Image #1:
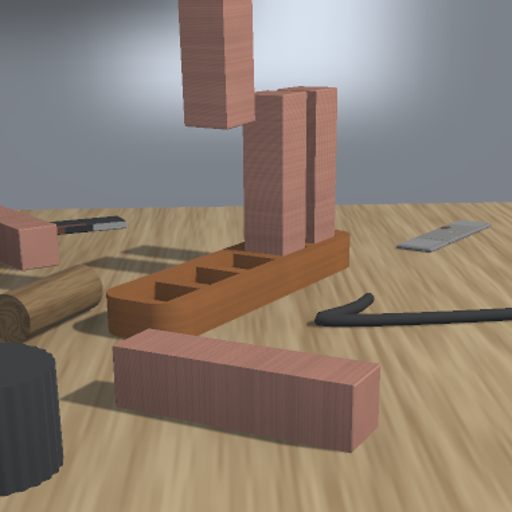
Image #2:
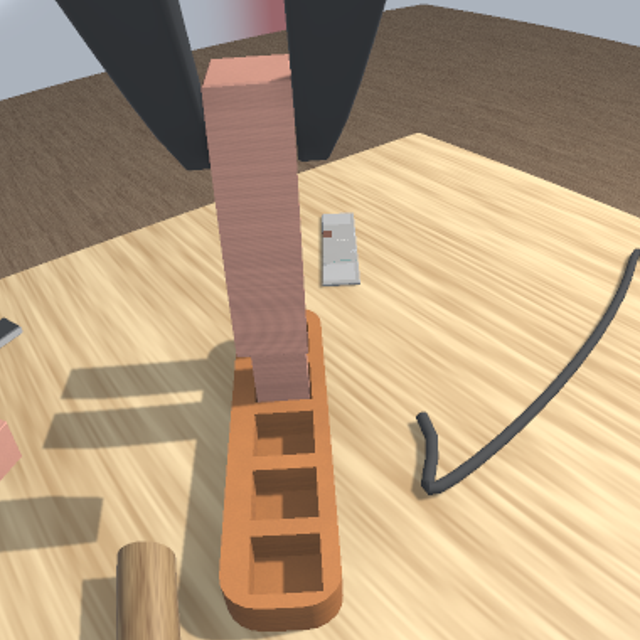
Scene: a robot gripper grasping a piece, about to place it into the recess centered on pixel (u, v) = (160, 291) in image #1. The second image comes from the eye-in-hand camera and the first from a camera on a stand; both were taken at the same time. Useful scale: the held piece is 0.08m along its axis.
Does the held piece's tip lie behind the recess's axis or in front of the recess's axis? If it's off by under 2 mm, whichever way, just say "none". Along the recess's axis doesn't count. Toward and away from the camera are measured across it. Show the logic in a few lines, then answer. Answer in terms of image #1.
Image #1: leading end at [220, 124], recess at [160, 291]
Image #2: leading end at [272, 333], recess at [285, 563]
Let g be the gap along the axis, d the offset away from image #1's camera, and s the offset to the right in image #1
s ≈ 25.2 mm
In image #1 it looks 64.5 mm out along the axis: 0.97 g + 0.26 d - 0.01 s = 64.5
In image #2 it looks 65.8 mm out along the axis: 0.55 g + 0.73 d + 0.4 s = 65.8
Solving: g = 58.0 mm, d = 32.6 mm
Answer: Behind
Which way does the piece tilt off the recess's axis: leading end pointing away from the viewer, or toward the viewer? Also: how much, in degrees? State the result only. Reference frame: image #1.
3 degrees away
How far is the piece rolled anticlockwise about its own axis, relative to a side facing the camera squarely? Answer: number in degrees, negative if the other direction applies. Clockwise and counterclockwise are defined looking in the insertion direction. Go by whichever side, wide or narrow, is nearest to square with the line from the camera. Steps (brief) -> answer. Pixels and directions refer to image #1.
Across its leading end, its midline runs from [200, 122] to [240, 125]
Square to the camera, that would run from [195, 125] to [244, 123]
So it's rolled about 34° clockwise
Answer: -34
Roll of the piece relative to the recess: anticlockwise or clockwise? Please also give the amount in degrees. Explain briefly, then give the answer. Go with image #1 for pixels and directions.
Across its leading end, its midline runs from [200, 122] to [240, 125]
Matched to the recess, that would run from [200, 122] to [240, 125]
So it's rolled about 0°
Answer: 0 degrees
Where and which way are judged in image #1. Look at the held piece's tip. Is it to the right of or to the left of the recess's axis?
Right
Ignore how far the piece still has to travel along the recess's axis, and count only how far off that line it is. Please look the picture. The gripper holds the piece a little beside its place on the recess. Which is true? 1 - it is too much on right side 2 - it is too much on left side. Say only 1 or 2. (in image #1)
1
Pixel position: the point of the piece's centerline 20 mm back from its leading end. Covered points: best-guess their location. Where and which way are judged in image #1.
[218, 71]
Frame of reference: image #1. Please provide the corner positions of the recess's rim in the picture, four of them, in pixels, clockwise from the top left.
[119, 294], [155, 281], [200, 288], [166, 301]
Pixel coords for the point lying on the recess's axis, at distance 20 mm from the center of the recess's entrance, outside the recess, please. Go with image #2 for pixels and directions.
[279, 525]
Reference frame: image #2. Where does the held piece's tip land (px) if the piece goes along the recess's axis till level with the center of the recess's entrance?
[288, 465]
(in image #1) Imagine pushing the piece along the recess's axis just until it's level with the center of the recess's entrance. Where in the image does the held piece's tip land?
[223, 269]
